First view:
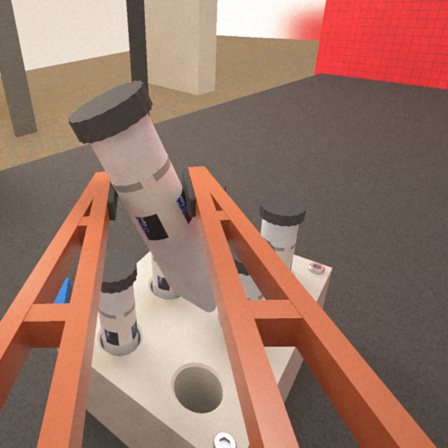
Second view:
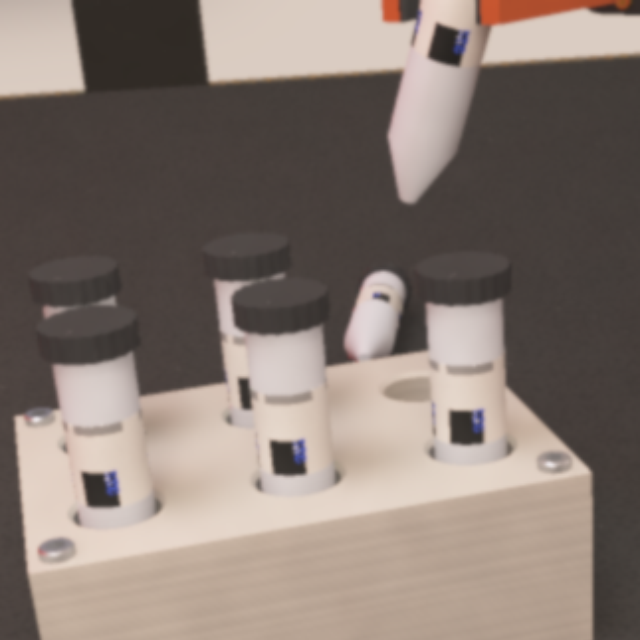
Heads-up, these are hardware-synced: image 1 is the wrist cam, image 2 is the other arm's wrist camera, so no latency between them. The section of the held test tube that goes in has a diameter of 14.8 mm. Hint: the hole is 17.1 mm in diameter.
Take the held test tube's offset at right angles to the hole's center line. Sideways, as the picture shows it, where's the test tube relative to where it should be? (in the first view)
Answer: Too far right
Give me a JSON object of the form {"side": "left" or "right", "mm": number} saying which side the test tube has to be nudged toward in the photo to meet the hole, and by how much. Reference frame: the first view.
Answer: {"side": "left", "mm": 2.9}
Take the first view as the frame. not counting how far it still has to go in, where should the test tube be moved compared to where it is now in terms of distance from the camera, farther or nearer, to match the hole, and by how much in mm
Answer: farther, 2.2 mm
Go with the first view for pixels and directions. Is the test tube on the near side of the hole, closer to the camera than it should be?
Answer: Yes
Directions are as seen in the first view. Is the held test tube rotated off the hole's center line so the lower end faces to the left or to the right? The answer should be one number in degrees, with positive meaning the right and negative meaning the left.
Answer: +21
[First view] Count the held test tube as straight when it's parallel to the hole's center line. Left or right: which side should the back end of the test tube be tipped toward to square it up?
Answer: Right
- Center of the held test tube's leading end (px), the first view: (209,307)
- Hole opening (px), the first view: (198,386)
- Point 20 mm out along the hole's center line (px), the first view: (198,349)
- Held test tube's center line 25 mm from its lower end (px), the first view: (178,245)
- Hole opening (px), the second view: (420,386)
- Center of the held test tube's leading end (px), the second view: (407,198)
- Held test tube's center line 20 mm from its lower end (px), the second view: (430,113)
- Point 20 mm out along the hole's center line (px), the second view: (415,301)
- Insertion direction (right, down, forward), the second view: [0.08, 0.90, 0.42]
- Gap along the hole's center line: 42.1 mm
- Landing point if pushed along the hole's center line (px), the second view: (418,380)
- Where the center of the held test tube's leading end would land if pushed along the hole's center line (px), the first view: (206,394)
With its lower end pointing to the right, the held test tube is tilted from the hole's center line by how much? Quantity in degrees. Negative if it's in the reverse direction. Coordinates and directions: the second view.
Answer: -17
